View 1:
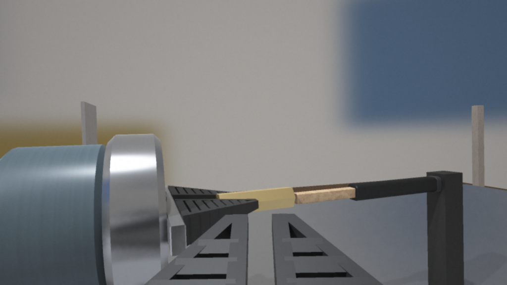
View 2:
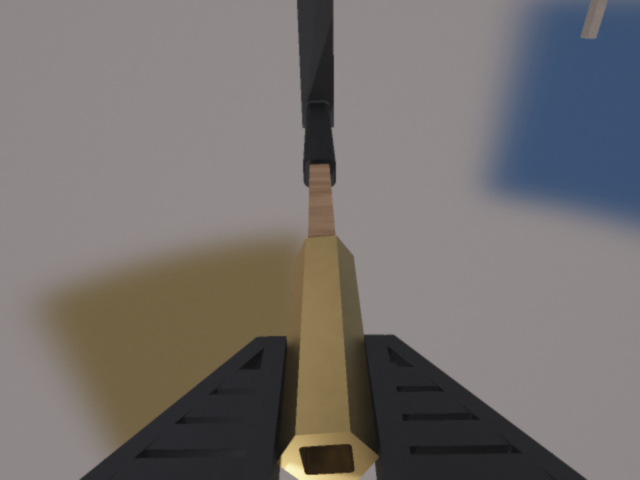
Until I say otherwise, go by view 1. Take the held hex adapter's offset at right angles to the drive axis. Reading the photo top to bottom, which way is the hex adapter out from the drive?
Toward the top
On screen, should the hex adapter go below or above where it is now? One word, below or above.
below
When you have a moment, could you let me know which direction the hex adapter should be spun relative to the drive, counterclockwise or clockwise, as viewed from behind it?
Clockwise
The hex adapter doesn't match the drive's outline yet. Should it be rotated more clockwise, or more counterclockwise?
It should be rotated more clockwise.
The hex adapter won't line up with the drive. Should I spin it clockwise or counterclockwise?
Spin it 5.2° clockwise.
